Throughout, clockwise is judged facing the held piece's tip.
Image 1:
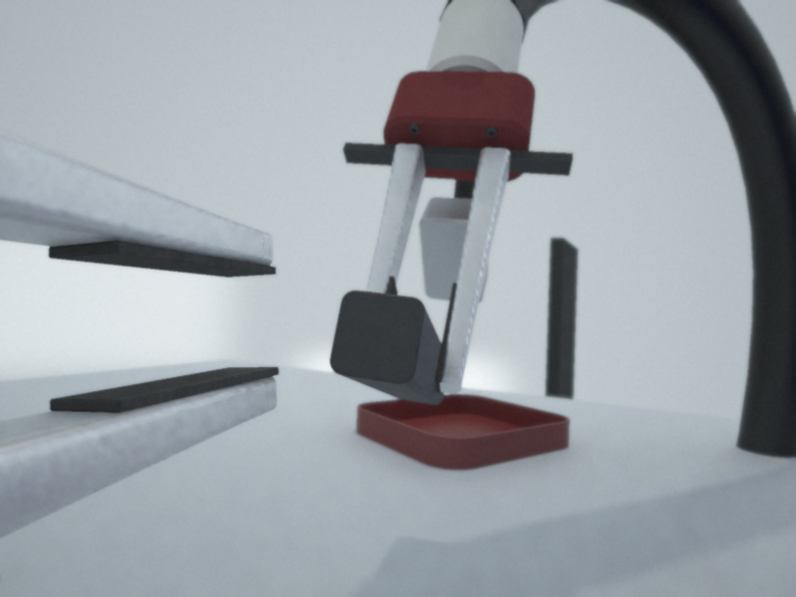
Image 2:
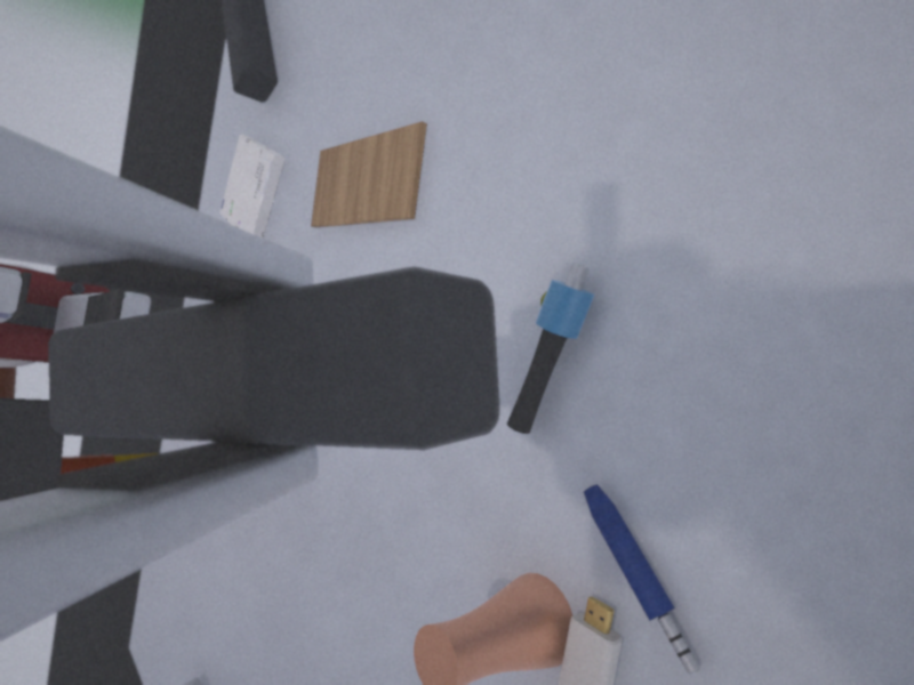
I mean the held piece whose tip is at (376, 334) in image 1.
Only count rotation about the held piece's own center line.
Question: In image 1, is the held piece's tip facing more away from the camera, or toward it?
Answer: toward
